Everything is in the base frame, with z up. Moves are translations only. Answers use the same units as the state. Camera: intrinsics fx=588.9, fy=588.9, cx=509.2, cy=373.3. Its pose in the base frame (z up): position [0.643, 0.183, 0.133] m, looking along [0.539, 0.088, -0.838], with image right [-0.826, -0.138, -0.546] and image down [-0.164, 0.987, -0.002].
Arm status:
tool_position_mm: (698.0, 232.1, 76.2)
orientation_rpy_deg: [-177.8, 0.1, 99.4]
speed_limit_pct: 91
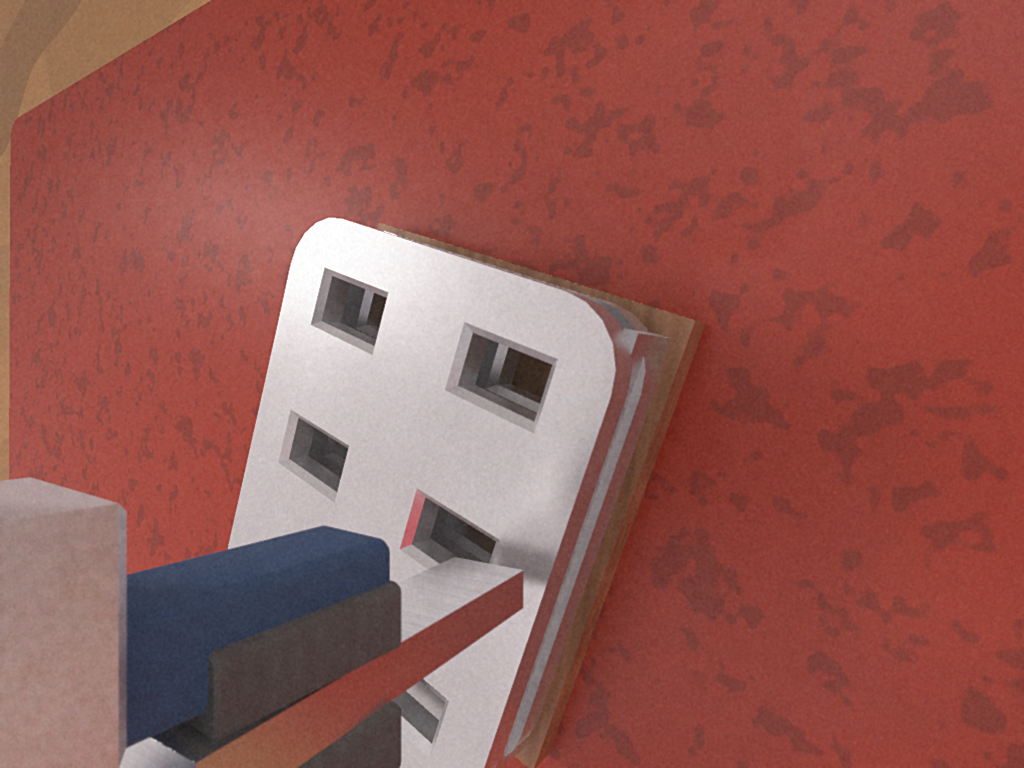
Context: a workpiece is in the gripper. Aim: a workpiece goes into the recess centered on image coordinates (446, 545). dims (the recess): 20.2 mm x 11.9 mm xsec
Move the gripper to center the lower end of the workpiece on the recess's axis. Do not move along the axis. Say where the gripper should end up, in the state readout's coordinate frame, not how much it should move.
(713.5, 231.7, 76.2)

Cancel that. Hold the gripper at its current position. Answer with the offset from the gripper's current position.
(0.0, 0.0, 0.0)
